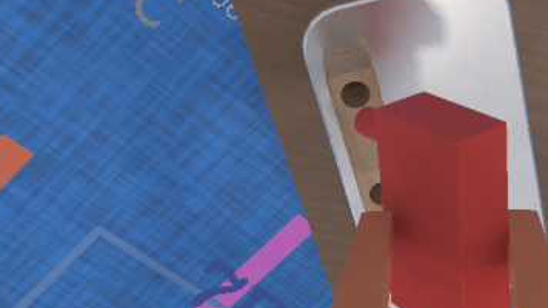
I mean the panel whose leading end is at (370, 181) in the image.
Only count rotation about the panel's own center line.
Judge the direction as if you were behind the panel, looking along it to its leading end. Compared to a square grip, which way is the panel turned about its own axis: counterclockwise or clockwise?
counterclockwise

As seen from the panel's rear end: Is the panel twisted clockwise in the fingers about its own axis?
no

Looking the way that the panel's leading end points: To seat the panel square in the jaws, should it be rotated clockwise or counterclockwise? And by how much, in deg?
clockwise, 3 degrees
